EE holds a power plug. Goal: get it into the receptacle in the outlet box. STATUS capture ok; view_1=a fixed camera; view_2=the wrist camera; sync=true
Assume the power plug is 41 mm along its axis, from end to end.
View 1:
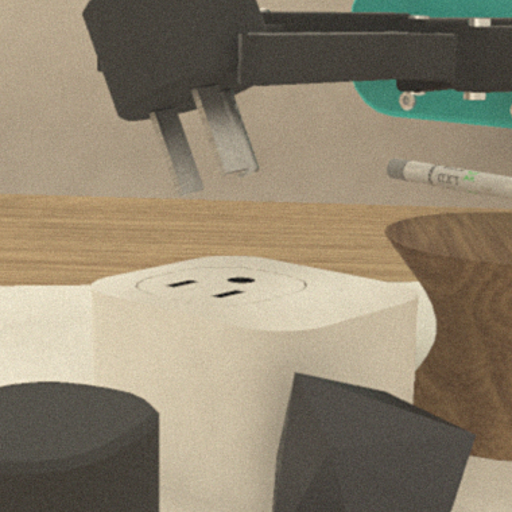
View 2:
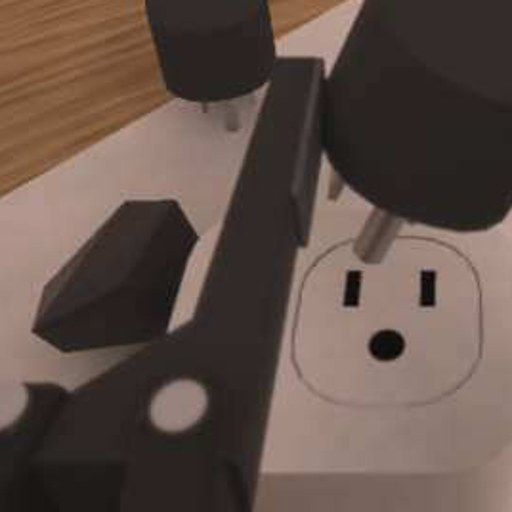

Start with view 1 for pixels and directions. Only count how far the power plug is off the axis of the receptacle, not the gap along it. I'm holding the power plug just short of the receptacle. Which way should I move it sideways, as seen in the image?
Left.
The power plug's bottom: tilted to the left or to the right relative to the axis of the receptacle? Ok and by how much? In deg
20.1° right
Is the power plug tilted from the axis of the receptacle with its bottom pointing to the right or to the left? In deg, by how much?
20.1° right
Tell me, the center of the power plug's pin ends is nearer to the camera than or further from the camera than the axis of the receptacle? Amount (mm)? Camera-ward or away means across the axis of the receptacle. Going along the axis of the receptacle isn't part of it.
1.4 mm nearer
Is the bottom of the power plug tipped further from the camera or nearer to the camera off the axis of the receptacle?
Nearer
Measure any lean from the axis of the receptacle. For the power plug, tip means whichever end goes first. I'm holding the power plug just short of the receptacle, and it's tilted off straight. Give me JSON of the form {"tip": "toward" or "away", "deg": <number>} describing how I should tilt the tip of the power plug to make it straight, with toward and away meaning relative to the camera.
{"tip": "away", "deg": 14.8}
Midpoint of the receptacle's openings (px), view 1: [222, 284]
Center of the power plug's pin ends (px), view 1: [230, 179]
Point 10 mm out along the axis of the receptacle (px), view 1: [222, 236]
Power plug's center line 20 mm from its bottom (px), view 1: [196, 84]
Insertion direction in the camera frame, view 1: [-0.02, 0.96, 0.26]
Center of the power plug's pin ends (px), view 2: [369, 223]
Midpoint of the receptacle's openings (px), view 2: [388, 313]
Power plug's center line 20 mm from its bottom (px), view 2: [423, 128]
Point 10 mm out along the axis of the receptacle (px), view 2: [386, 274]
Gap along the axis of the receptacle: 21.7 mm
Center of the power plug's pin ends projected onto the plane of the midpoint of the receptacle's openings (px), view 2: [376, 313]
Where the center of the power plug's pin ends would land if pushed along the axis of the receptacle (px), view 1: [228, 286]
